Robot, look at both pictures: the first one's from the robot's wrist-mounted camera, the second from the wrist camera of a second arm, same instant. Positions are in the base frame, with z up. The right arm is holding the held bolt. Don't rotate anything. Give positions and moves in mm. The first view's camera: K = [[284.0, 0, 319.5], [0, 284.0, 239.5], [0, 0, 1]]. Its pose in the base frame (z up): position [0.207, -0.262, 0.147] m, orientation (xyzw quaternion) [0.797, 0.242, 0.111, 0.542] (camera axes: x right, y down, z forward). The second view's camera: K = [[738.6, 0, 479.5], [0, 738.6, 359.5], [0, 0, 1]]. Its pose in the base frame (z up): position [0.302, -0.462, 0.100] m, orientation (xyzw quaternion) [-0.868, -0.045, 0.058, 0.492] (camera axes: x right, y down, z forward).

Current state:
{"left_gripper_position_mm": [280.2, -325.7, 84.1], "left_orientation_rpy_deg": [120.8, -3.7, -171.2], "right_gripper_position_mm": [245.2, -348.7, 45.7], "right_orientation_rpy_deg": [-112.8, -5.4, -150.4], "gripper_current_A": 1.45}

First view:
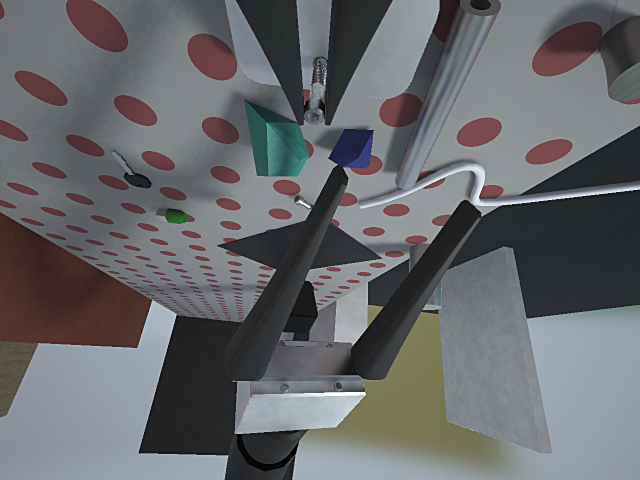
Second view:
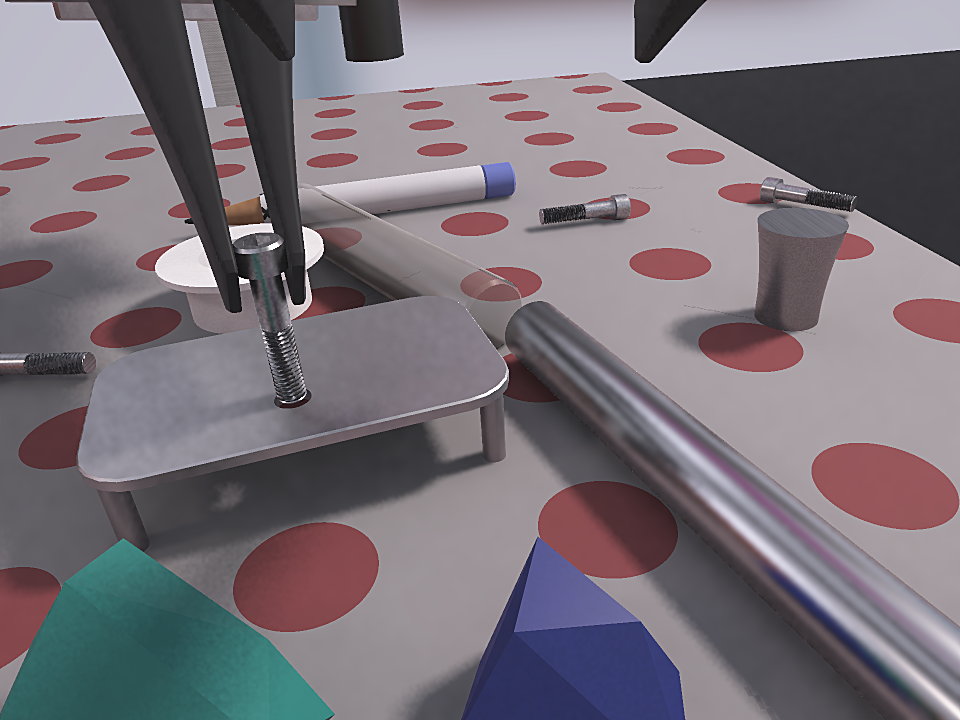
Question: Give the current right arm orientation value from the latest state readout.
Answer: [-112.8, -5.4, -150.4]
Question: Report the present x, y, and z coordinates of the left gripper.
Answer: [280.2, -325.7, 84.1]
